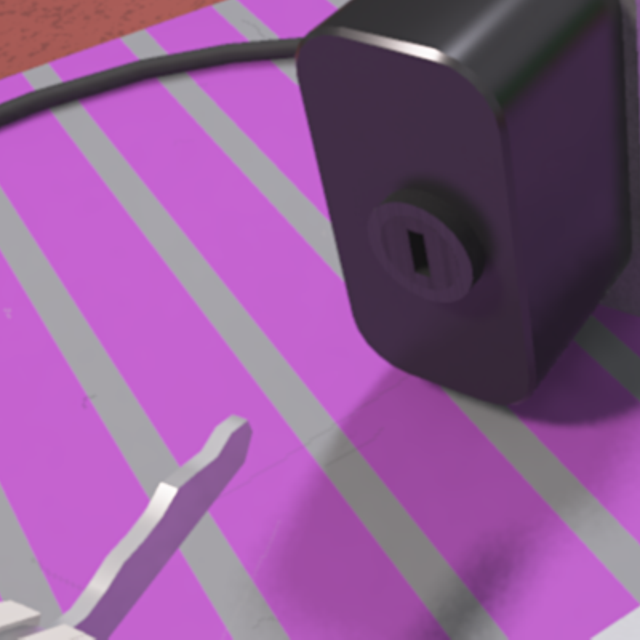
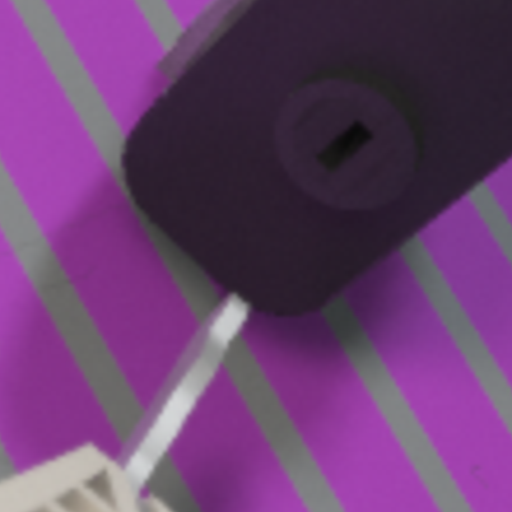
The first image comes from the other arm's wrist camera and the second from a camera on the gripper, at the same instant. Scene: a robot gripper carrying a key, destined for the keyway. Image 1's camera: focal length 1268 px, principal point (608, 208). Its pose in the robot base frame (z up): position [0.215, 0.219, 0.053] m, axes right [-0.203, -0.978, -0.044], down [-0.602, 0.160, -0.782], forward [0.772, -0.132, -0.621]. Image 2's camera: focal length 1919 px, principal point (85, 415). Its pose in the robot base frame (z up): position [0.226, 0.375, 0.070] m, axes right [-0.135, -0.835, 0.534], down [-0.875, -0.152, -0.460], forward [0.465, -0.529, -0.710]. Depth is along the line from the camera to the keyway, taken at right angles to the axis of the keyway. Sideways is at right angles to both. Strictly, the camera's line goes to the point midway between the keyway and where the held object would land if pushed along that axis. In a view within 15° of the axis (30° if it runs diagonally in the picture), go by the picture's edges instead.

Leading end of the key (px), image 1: (242, 423)
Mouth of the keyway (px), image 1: (419, 253)
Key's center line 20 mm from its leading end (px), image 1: (142, 548)
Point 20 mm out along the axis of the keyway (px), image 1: (340, 337)
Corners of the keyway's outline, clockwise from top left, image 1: (406, 228), (423, 234), (431, 277), (414, 272)
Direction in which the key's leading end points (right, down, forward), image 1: [0.41, -0.64, 0.65]
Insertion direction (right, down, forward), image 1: [0.45, -0.57, 0.68]
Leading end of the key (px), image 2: (235, 304)
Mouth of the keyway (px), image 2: (344, 146)
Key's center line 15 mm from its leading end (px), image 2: (182, 389)
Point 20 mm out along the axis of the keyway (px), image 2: (290, 227)
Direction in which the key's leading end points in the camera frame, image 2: [0.43, -0.65, 0.63]
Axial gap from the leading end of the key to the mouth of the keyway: 39.6 mm
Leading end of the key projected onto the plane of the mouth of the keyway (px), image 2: (348, 134)
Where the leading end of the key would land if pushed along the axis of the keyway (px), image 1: (413, 243)
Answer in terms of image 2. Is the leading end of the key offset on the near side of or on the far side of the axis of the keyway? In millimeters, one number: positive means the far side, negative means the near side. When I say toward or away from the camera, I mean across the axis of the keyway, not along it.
-1.8
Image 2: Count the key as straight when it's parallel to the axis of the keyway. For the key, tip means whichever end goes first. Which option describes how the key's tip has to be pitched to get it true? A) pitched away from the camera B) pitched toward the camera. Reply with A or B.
A
